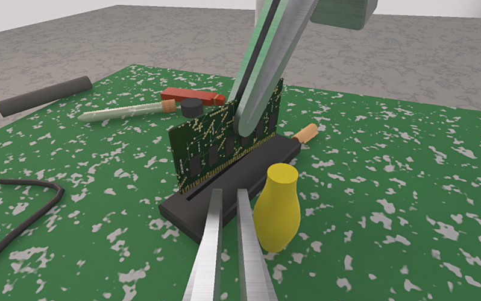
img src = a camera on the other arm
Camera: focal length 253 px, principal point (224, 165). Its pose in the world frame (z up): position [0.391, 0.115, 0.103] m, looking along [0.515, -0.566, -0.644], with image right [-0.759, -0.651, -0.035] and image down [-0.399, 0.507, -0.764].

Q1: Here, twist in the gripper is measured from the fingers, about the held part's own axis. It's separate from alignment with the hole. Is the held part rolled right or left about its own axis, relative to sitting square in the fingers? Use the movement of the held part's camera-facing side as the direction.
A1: Left

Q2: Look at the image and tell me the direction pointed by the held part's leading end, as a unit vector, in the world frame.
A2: [0.03, 0.00, -1.00]

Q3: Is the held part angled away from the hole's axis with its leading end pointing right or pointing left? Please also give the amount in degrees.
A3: Left, 1°

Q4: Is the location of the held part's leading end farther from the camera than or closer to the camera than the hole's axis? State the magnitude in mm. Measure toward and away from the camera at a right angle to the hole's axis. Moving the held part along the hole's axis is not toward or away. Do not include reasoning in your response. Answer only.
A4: Closer, 12 mm

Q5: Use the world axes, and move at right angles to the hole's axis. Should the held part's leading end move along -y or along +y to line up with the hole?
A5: -y

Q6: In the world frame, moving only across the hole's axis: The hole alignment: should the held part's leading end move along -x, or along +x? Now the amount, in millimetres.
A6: +x, 9 mm

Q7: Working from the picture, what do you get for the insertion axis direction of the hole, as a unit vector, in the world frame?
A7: [0.00, 0.00, -1.00]

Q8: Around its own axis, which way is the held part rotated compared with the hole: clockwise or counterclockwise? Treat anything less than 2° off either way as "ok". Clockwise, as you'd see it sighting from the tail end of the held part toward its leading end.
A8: Clockwise

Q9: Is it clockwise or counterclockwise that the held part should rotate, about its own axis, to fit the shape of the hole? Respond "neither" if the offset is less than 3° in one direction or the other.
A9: Counterclockwise
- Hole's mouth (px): (231, 165)
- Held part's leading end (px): (233, 160)
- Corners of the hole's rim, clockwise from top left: (186, 198), (262, 138), (266, 139), (189, 200)
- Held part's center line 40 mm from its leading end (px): (234, 108)
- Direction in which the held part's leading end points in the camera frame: [0.01, 0.75, 0.66]
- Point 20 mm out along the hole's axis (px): (230, 143)
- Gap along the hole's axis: 14 mm
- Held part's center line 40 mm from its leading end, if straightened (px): (232, 108)
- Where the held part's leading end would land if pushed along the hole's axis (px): (233, 175)
